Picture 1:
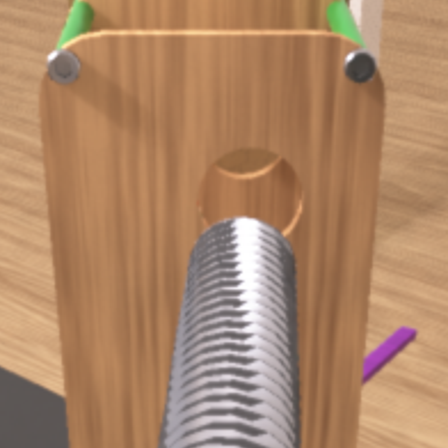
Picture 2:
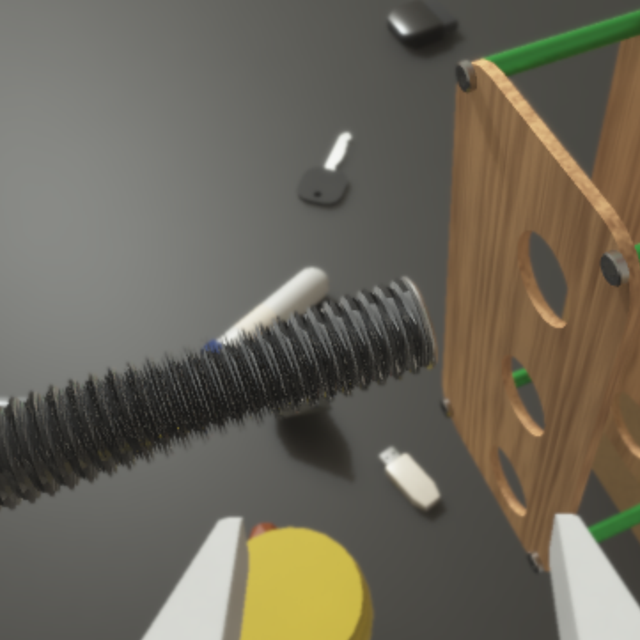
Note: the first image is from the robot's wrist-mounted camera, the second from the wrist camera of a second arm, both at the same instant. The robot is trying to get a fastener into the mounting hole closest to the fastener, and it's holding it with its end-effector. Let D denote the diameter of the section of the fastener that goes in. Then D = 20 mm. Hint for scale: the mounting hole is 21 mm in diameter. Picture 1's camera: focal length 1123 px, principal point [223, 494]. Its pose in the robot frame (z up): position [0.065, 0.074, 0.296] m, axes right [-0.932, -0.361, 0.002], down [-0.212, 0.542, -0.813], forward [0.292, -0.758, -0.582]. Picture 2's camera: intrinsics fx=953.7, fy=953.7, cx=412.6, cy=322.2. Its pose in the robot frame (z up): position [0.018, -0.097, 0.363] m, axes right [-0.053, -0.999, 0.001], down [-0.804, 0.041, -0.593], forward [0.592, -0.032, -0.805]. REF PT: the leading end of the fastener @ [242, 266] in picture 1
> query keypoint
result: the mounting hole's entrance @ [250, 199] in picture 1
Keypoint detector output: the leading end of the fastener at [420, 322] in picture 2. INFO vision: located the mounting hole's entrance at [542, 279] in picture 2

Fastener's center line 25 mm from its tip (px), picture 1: [237, 330]
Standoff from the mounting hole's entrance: 26.3 mm
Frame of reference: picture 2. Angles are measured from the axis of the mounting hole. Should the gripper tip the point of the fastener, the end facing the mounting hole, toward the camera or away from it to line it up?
Away from it
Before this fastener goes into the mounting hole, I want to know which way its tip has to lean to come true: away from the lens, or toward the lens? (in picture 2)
Away from the lens
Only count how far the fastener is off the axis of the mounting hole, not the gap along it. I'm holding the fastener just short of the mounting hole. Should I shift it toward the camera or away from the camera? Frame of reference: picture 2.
I should shift it toward the camera.
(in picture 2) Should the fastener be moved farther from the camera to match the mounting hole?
No
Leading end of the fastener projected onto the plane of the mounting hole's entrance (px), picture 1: [237, 211]
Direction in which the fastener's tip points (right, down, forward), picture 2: [0.93, -0.30, 0.22]
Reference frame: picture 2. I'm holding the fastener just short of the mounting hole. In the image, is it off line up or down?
up
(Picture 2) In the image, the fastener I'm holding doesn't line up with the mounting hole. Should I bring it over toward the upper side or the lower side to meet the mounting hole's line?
lower
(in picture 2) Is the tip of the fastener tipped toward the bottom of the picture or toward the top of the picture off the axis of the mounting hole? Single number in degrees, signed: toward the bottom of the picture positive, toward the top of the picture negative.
2.9
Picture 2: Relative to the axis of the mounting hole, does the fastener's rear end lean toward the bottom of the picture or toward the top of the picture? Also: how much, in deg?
Up, 2.9°
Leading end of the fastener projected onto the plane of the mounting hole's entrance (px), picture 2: [535, 278]
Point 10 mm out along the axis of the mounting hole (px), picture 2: [499, 296]
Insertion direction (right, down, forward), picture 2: [0.90, -0.34, 0.25]
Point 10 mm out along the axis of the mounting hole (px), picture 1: [252, 219]
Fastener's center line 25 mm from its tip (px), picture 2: [300, 360]
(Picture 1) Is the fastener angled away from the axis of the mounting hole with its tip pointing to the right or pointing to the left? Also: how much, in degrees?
Right, 3.4°
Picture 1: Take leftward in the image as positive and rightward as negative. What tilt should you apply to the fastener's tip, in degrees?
3.4°
